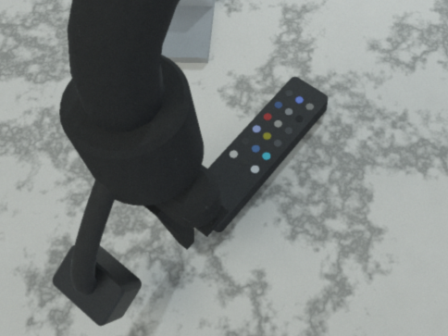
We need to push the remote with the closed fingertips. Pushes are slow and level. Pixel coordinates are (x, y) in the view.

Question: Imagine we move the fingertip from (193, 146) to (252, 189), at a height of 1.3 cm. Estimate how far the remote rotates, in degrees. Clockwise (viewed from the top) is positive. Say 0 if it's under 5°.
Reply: -30
